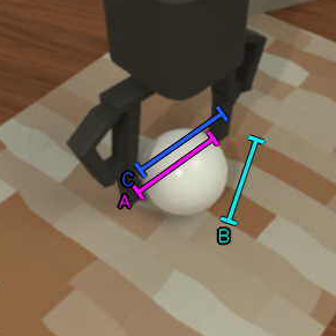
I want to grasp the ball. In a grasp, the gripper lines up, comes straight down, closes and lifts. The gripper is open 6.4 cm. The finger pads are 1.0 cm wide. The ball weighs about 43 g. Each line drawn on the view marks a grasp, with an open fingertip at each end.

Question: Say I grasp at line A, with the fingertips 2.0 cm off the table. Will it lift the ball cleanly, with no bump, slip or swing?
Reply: Yes.
